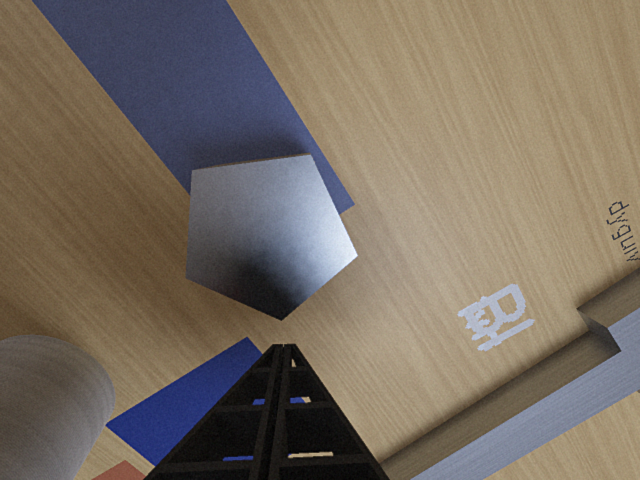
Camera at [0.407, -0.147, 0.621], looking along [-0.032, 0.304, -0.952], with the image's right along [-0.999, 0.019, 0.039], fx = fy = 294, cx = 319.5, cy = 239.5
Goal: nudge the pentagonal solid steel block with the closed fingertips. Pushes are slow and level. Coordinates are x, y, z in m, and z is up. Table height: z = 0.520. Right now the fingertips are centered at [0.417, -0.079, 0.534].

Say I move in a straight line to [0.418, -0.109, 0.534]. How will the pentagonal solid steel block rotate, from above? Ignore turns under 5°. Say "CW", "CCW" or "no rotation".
no rotation

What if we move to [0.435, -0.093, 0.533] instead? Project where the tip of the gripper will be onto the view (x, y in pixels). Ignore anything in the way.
[230, 315]

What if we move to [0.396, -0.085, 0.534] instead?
[343, 333]

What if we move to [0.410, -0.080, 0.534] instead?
[303, 346]
